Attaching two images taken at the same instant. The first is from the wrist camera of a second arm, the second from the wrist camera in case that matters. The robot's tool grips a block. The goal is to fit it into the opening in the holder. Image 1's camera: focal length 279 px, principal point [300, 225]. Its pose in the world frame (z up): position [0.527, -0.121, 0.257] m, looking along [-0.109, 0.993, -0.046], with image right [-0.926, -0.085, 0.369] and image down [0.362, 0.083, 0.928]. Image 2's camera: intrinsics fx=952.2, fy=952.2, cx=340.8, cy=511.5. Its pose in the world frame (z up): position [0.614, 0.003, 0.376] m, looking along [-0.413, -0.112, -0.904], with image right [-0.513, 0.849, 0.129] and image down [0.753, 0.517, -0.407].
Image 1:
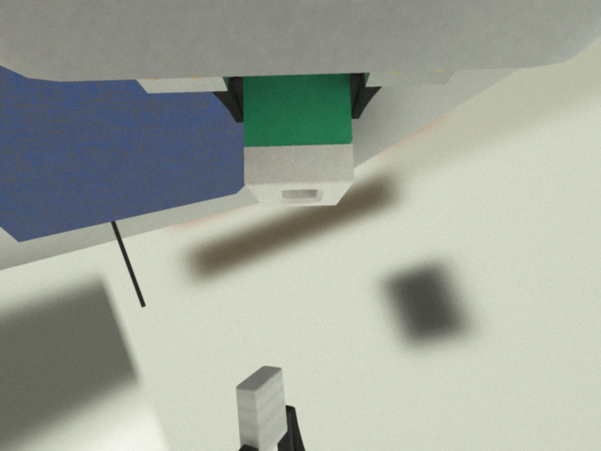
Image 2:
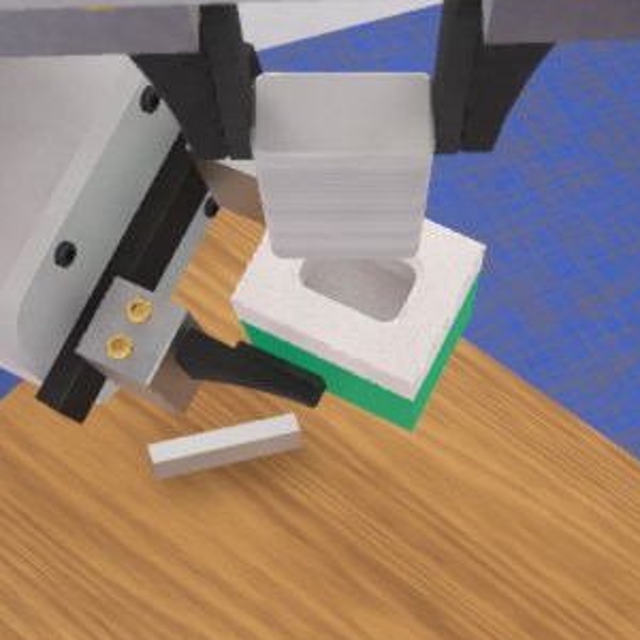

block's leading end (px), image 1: [260, 376]
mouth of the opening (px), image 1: [299, 197]
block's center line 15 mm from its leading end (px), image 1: [264, 424]
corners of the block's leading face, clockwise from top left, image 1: [235, 386], [263, 365], [281, 367], [255, 390]
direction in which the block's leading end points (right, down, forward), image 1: [-0.09, -0.99, 0.07]
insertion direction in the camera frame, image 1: [-0.03, -1.00, 0.09]
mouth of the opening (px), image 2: [356, 272]
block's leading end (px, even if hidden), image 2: [345, 224]
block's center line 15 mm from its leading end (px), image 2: [343, 149]
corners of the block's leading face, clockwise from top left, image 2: [276, 192], [415, 192], [415, 256], [274, 257]
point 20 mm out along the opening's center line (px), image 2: [350, 222]
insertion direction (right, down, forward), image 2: [0.06, 0.13, 0.99]
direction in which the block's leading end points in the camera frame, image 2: [0.02, 0.18, 0.98]
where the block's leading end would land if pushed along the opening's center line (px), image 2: [365, 369]
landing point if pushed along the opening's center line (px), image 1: [257, 203]
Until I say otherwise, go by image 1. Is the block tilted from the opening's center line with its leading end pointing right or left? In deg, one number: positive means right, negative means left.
-4
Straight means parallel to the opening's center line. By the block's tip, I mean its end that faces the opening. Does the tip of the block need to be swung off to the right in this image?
Yes.
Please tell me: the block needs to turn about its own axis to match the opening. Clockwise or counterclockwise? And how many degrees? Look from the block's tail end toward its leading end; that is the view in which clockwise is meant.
27° clockwise
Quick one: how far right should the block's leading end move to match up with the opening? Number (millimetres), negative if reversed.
13.9
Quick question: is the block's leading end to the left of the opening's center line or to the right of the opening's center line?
left
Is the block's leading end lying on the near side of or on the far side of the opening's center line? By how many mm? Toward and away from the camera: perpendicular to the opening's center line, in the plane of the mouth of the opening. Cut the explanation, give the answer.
10.2 mm to the far side
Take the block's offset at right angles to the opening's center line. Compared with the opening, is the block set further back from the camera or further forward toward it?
Further back
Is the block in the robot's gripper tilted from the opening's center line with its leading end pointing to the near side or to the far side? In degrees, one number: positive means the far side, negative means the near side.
-1
